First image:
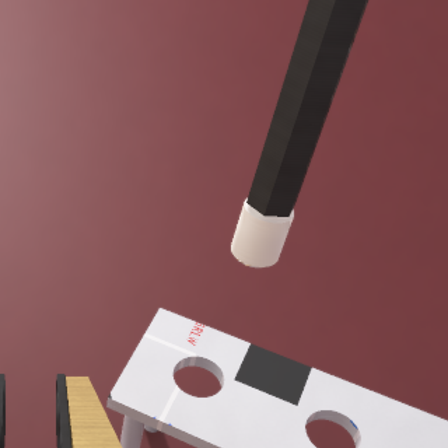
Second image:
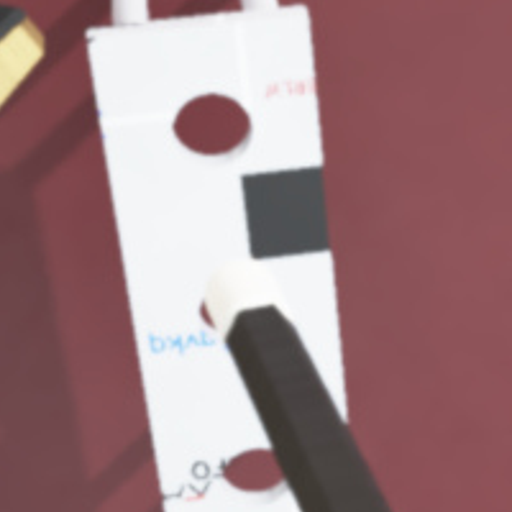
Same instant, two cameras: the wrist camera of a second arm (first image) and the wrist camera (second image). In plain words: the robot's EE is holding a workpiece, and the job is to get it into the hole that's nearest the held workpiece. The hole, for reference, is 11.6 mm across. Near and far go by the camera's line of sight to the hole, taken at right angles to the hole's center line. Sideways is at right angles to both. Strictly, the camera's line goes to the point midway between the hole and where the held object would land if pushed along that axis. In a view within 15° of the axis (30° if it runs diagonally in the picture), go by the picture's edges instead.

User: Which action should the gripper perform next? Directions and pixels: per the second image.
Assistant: Tilt the workpiece's back end 8.3° left, pivoting on its leading end. Shift the workpiece 3.7 mm to the near side. Then push it straight in.
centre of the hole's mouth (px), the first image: (198, 376)
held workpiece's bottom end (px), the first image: (253, 256)
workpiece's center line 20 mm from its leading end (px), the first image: (283, 164)
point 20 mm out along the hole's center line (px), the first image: (214, 319)
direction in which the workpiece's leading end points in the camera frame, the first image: [-0.08, 0.76, 0.65]
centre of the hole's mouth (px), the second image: (212, 130)
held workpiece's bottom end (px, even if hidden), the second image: (237, 287)
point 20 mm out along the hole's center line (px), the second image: (221, 190)
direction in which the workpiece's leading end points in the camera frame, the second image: [-0.34, -0.49, 0.80]
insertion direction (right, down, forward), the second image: [-0.20, -0.51, 0.84]
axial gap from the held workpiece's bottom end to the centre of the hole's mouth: 40.4 mm
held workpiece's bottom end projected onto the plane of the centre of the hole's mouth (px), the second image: (216, 153)
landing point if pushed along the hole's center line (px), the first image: (214, 382)
